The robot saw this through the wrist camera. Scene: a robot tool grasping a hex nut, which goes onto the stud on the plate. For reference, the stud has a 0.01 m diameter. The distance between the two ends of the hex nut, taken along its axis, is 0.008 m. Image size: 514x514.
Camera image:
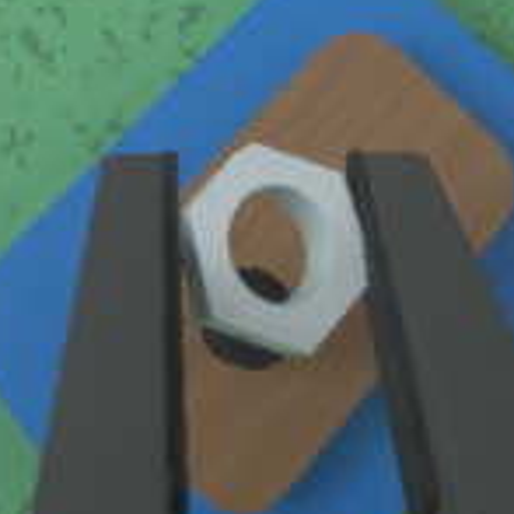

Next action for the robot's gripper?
Tilt the hex nut's rear end 11° left, pivoting on its leading end. Shift the hex nut 6 mm down in the image. Then guide it straight on.
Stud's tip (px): x=252, y=317
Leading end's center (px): x=257, y=251
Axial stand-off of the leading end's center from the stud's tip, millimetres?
Can't tell exactly when looking along the axis: roughly 0 to 14 mm. A look from the side would settle it.
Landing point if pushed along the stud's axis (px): x=250, y=259
